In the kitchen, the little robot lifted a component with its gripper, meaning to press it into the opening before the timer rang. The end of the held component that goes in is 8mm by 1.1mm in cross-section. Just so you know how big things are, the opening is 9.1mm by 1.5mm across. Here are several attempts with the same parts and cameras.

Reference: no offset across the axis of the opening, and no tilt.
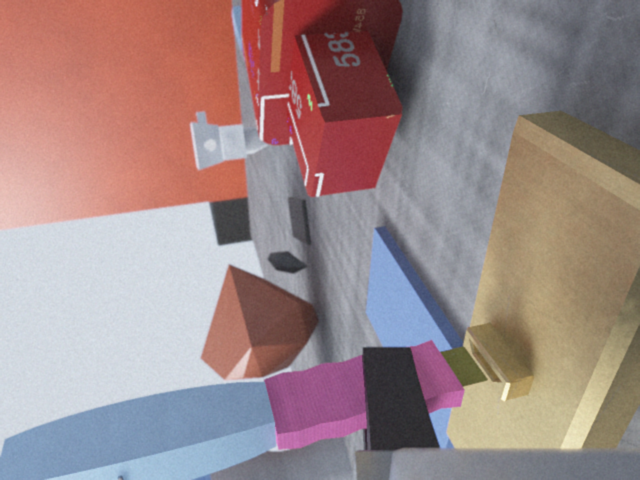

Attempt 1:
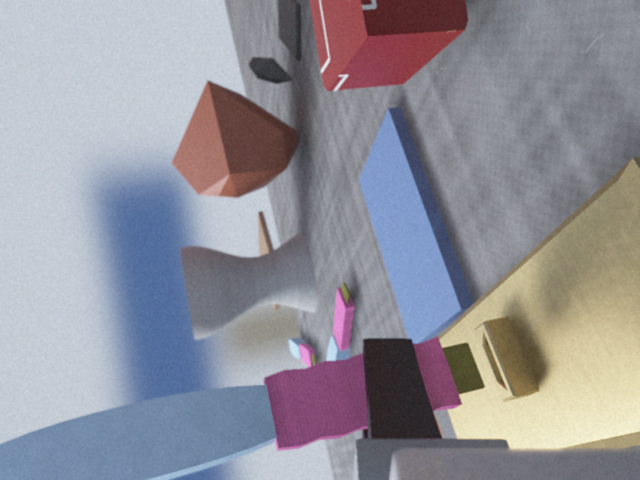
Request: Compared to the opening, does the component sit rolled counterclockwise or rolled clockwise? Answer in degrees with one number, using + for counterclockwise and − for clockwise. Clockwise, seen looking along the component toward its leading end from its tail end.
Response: 0

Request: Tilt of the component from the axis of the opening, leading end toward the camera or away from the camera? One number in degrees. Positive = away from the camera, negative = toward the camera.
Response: 0

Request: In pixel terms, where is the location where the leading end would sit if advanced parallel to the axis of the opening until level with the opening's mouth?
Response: [492, 361]
